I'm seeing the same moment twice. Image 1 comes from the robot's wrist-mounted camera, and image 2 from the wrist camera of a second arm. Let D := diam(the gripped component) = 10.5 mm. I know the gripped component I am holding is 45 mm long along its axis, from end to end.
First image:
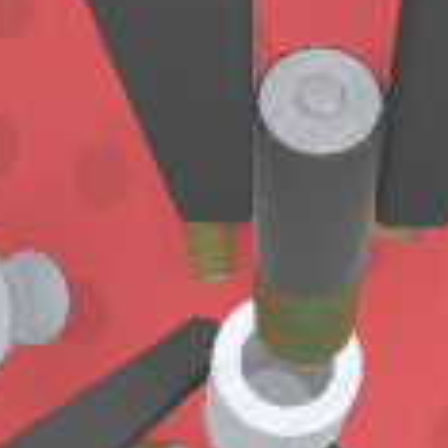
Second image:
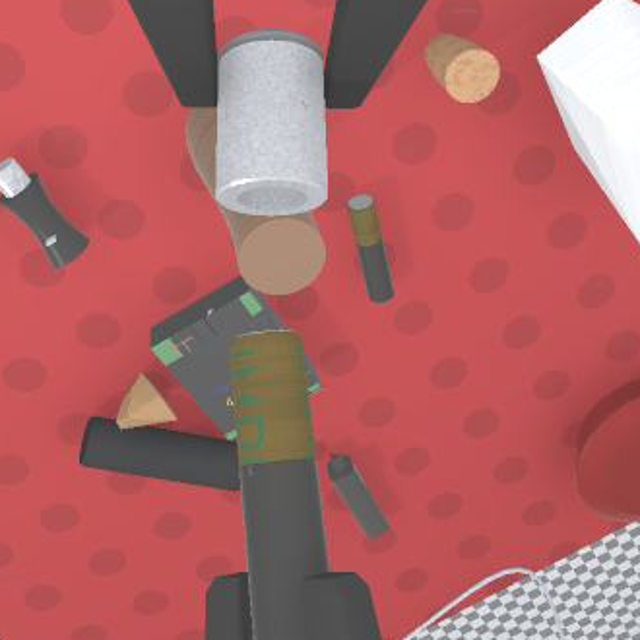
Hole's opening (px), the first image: (287, 361)
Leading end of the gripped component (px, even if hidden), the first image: (304, 318)
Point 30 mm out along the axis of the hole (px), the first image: (314, 272)
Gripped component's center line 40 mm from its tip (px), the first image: (318, 125)
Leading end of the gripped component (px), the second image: (264, 336)
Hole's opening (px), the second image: (271, 199)
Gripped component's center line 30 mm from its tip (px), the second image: (289, 573)
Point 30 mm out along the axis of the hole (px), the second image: (273, 401)
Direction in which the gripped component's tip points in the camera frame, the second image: [-0.09, -0.91, 0.40]
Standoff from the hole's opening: 21.3 mm
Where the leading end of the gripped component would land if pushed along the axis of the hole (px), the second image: (264, 196)
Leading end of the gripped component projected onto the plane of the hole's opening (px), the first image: (286, 376)
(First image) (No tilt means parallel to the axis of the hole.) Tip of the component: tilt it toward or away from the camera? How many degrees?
Away, 3°
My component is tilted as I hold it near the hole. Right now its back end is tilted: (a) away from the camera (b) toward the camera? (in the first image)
a
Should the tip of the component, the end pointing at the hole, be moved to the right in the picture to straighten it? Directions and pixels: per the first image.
No
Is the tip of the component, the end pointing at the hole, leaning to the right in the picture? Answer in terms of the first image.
Yes
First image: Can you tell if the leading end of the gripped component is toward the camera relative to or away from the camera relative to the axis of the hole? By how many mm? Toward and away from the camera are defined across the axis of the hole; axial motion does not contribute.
Toward, 1.8 mm
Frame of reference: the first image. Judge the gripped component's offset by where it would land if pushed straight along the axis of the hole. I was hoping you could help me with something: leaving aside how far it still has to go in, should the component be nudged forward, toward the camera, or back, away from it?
back
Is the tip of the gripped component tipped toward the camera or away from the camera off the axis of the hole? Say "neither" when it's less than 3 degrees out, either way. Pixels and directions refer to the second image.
neither
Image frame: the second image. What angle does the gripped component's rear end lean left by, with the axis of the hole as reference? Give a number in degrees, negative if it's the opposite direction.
-6
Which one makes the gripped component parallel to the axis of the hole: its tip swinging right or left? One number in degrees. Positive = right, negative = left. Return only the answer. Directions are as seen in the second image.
6
